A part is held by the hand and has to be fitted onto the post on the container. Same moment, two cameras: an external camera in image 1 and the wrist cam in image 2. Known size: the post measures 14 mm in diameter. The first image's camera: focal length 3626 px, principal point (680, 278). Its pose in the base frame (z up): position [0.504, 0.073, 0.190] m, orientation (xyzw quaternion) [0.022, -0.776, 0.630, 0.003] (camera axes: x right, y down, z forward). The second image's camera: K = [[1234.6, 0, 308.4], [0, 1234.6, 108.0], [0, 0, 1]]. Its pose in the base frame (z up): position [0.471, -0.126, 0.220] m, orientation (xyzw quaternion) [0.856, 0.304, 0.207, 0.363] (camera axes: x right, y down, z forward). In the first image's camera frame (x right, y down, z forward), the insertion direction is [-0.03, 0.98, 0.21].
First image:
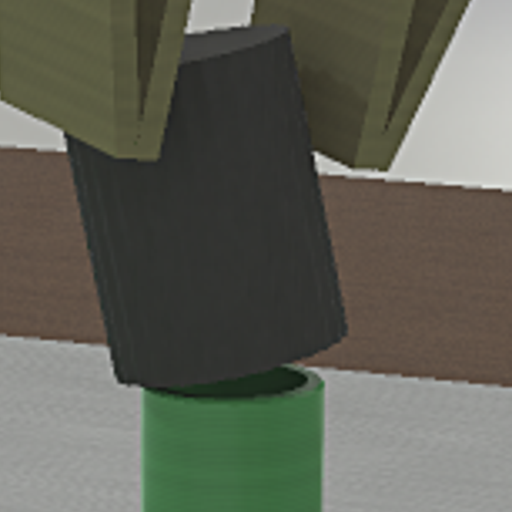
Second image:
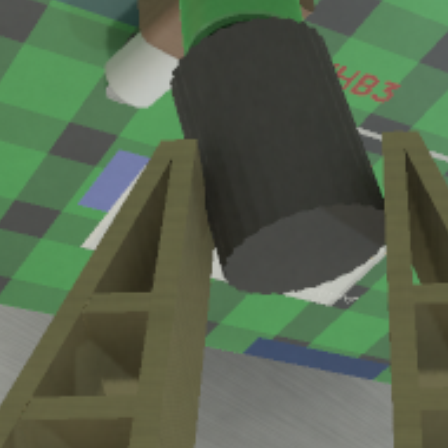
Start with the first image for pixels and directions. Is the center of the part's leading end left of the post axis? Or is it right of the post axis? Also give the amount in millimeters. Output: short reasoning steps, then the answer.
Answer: Leading end at (232, 353), post at (233, 379)
Gap along the axis ≈ 2.0 mm
Pushed straight on, it lands at (232, 379)
Its miss has a component of 1.2 px left
Scale that way ≈ 13.15 px/mm
Offset = 1.2 / 13.15 = 0.1 mm
=> 0.1 mm left
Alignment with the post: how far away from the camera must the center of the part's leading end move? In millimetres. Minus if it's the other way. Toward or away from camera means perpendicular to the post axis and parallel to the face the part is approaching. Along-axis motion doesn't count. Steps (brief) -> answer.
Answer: The first image: leading end at (232, 353), post at (233, 379)
The second image: leading end at (249, 69), post at (246, 56)
Let g be the gap along the axis, d the offset away from the first image's camera, and s the offset to the right in the first image
s ≈ -0.1 mm
In the first image it looks 1.9 mm out along the axis: 0.97 g + 0.24 d = 1.9
In the second image it looks 0.1 mm across the axis (right is positive): -0.61 d - 0.79 s = 0.1
Solving: g = 2.0 mm, d = 0.0 mm
=> 0.0
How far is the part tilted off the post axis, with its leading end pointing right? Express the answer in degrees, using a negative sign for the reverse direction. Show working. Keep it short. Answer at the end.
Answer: Leading end at (232, 353)
20 mm back along its center line: (179, 97)
If it were straight, that would be at (234, 93)
The difference has a component of 54.2 px left
At about 13.38 px/mm, that's 54.2 / 13.38 = 4.1 mm
Its back end leans asin(4.1 / 20) = 12° that way, so its leading end points right
=> 12
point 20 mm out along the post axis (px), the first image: (235, 120)
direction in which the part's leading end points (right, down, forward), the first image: [0.17, 0.96, 0.20]
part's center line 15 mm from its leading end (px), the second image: (285, 181)
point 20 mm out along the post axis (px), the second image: (266, 197)
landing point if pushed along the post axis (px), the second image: (247, 56)
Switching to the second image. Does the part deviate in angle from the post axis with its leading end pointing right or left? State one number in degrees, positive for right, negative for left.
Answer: -8
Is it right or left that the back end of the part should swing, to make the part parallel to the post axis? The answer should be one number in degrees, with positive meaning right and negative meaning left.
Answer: -8
